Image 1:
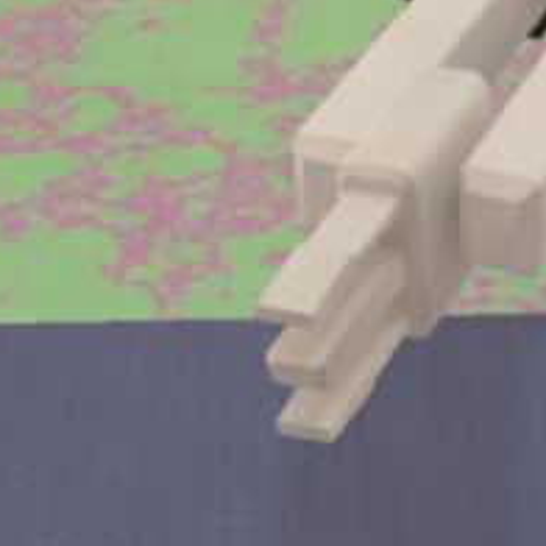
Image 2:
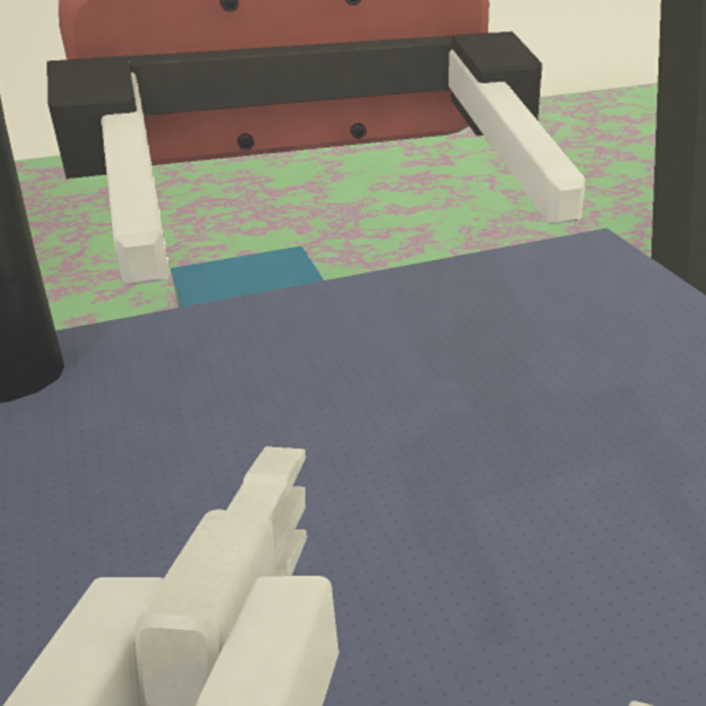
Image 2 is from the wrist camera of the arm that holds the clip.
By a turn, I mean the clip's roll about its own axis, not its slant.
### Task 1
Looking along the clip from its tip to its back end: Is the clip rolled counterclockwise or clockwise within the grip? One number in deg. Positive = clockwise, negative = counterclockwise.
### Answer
-4.7
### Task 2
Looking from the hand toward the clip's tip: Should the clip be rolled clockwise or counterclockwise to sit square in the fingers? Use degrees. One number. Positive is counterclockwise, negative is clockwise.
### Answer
4.7
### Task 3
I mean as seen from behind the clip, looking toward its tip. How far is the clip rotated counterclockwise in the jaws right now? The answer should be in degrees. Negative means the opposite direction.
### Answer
-4.7
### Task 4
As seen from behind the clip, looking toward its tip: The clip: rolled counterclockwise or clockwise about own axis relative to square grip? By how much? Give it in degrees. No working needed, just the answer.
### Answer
clockwise, 4.7°
